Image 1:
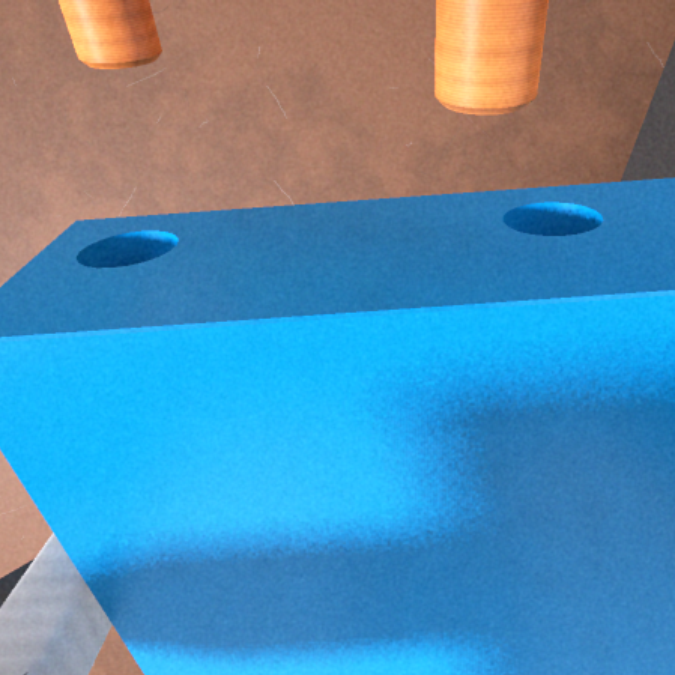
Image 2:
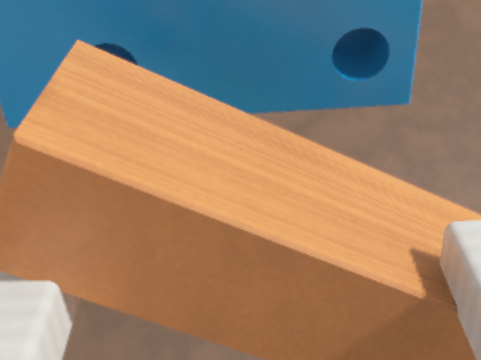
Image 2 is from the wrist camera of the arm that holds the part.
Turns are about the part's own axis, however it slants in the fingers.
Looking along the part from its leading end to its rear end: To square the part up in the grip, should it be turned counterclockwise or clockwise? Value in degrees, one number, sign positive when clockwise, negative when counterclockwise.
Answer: 29
